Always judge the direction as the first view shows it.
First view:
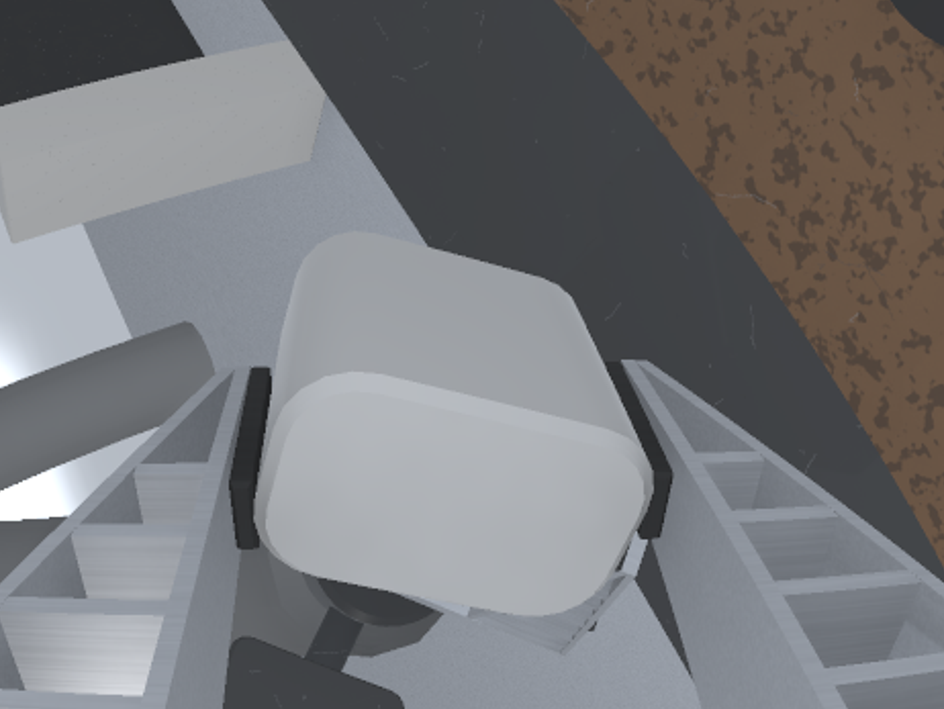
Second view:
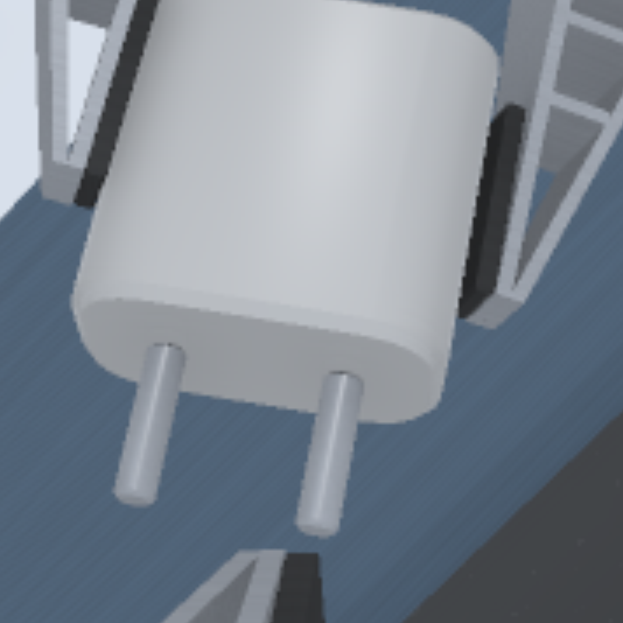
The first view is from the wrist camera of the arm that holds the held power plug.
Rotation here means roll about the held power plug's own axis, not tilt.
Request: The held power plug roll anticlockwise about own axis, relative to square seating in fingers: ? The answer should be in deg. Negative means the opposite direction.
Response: -16

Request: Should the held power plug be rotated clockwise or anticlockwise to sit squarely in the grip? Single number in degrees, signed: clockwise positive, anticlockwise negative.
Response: -16
